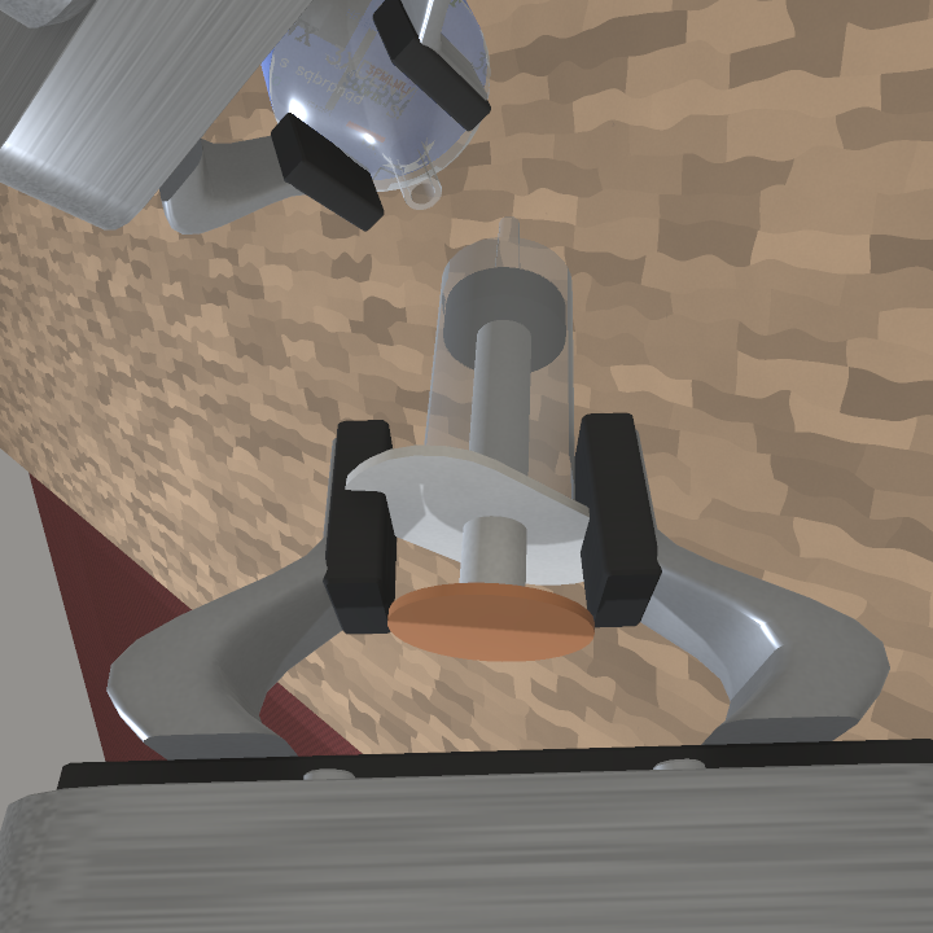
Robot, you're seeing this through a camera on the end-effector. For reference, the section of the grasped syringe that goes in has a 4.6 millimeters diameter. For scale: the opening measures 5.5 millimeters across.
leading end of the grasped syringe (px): (509, 223)
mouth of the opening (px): (423, 193)
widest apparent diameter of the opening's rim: 25 px
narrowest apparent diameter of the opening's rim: 20 px
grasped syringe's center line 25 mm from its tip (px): (504, 326)
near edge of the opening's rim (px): (418, 184)
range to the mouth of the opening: 17.6 cm
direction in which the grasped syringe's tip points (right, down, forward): [0.06, -0.86, 0.51]
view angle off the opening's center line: 41.2 deg
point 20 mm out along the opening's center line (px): (447, 256)
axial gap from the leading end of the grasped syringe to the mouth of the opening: 30.0 mm
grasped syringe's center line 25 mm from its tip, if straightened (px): (554, 322)
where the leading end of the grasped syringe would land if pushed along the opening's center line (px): (464, 126)
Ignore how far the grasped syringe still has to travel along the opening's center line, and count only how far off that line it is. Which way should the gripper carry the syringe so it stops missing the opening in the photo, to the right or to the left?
It should carry it to the left.
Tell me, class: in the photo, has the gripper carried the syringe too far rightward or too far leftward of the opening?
It has carried it too far rightward.
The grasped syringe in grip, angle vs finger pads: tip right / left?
right
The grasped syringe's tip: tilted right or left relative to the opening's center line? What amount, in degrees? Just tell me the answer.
18.7 deg right
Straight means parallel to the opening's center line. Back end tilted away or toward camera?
toward
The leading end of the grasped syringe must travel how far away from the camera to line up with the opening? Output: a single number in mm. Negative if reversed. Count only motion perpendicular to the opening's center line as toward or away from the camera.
11.2
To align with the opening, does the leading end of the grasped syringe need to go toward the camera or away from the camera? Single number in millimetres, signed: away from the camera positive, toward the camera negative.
11.2
